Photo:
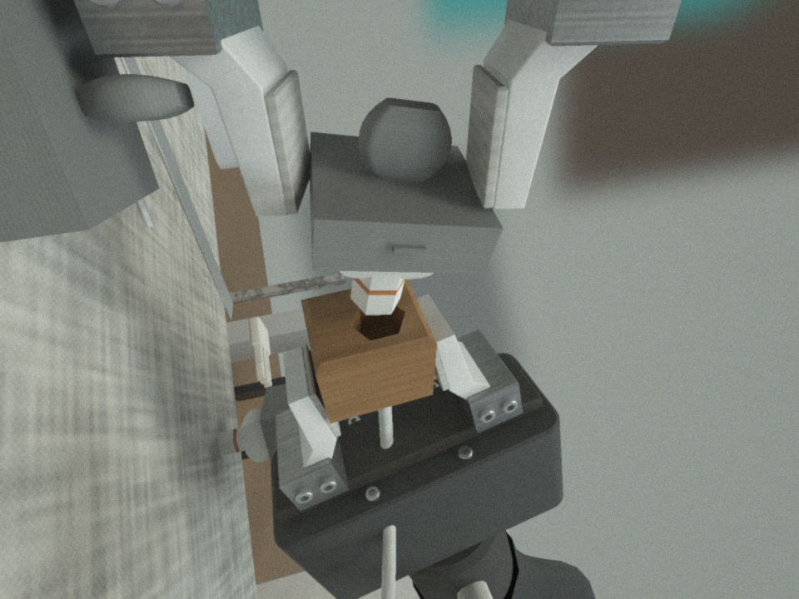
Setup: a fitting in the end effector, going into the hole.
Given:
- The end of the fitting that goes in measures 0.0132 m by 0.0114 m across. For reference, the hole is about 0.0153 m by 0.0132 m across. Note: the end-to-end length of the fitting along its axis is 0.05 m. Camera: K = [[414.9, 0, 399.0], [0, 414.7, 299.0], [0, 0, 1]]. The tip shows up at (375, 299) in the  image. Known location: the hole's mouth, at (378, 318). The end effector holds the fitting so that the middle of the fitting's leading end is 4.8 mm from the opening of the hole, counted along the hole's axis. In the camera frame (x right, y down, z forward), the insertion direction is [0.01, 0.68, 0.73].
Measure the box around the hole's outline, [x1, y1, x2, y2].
[351, 298, 404, 340]

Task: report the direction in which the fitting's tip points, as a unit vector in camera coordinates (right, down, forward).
[-0.17, 0.70, 0.70]

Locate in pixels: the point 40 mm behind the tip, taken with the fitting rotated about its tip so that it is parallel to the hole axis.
(363, 157)

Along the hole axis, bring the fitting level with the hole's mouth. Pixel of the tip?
(376, 311)

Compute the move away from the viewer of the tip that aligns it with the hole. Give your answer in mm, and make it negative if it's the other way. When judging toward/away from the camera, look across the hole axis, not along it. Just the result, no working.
-2.5

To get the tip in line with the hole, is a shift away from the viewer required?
no

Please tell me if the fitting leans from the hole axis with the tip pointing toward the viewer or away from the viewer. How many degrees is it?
toward, 1°

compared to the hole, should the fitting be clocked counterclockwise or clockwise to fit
counterclockwise

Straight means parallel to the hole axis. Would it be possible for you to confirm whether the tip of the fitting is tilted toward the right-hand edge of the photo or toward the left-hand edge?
It is tilted toward the left-hand edge.

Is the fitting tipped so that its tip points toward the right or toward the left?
Its tip points toward the left.

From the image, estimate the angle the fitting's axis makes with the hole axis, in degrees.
11°
